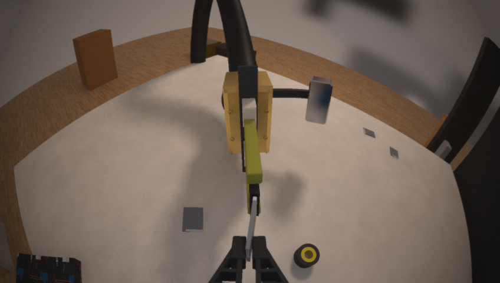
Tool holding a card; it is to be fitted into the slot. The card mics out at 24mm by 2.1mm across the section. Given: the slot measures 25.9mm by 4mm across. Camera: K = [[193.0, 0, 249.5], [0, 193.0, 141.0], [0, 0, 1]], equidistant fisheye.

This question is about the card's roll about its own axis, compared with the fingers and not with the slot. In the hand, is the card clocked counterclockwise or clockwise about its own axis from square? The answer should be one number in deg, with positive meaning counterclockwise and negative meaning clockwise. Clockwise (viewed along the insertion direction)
0
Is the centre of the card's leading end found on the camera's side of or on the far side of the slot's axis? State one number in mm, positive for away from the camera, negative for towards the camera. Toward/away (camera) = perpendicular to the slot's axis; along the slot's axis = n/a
-10.0
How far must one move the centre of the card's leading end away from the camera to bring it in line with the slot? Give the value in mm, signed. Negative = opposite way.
10.0
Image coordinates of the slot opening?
[254, 205]
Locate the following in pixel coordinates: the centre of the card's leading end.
[254, 207]
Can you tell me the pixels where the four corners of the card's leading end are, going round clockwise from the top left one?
[253, 196], [256, 196], [256, 216], [253, 216]
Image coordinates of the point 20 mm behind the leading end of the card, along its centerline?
[250, 236]
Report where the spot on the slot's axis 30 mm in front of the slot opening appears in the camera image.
[257, 246]
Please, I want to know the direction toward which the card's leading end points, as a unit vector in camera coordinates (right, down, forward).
[0.13, -0.63, 0.76]
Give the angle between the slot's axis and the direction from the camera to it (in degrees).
57
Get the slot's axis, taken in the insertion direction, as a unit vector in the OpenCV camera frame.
[-0.05, -0.61, 0.79]
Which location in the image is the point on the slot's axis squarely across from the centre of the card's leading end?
[255, 215]
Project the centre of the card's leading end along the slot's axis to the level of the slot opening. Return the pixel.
[254, 197]
